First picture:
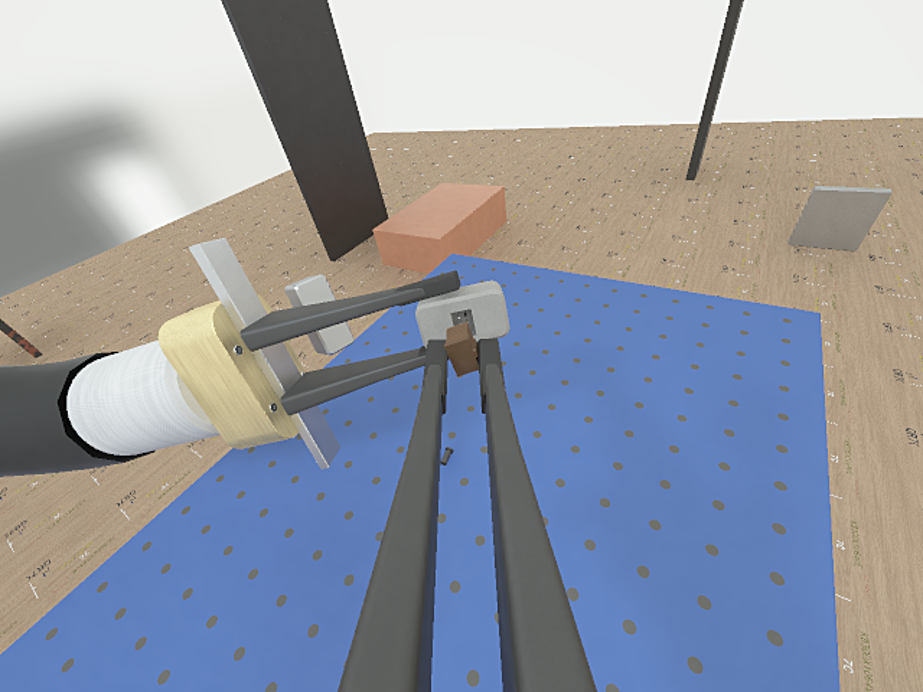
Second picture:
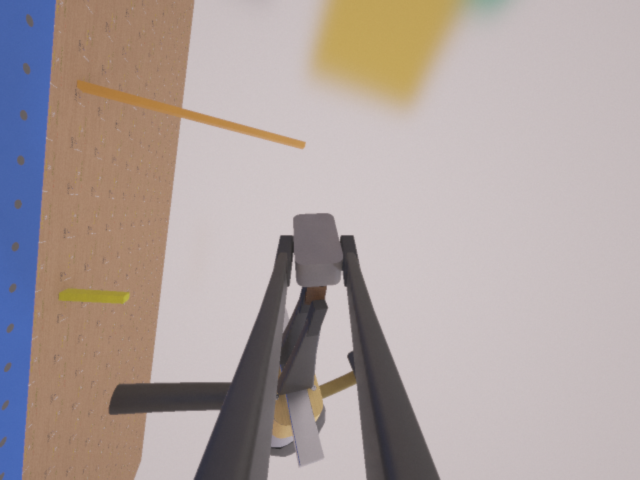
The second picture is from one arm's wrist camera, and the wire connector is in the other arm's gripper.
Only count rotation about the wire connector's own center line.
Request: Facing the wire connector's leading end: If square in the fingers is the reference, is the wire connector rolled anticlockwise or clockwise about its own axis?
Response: clockwise
